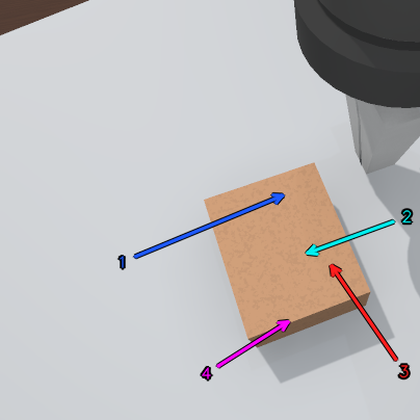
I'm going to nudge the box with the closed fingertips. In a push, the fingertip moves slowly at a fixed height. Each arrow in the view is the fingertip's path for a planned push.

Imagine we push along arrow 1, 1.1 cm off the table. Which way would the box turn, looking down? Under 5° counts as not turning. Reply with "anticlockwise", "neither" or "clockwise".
clockwise
